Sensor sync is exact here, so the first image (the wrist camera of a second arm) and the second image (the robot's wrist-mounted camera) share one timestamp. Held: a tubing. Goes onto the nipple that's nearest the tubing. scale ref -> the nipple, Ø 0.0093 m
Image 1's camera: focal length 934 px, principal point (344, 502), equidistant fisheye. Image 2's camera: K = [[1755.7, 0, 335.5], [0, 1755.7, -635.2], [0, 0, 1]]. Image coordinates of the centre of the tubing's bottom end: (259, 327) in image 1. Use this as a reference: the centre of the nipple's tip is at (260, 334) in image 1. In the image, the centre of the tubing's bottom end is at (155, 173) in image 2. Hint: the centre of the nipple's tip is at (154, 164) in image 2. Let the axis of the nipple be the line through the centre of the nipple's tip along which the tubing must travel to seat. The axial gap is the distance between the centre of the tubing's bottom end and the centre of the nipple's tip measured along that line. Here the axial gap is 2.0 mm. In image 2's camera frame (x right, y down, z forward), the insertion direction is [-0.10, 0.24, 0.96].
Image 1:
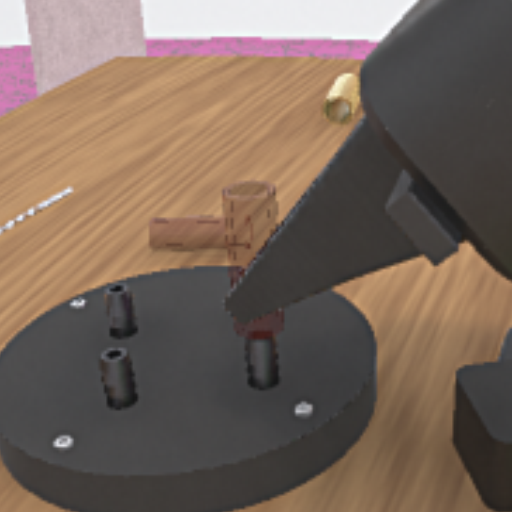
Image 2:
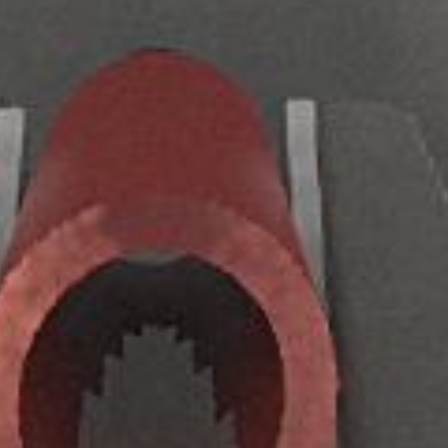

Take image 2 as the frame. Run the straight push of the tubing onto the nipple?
Yes. It's lined up and straight, so push it straight on.
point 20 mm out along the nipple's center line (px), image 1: (254, 268)
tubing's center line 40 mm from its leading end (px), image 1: (248, 190)
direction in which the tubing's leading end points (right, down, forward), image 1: [0.02, 0.77, 0.64]
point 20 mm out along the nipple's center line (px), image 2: (153, 245)
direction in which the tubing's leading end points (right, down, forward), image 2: [-0.10, 0.24, 0.97]
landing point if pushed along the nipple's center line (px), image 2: (155, 166)
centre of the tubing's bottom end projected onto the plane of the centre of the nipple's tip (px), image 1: (260, 334)

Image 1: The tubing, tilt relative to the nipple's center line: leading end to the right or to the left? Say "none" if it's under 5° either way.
none

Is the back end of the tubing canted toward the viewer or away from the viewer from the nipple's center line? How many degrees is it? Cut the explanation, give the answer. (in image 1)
0°

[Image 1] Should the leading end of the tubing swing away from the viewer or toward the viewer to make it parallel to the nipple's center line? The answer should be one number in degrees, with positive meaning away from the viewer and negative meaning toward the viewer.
0
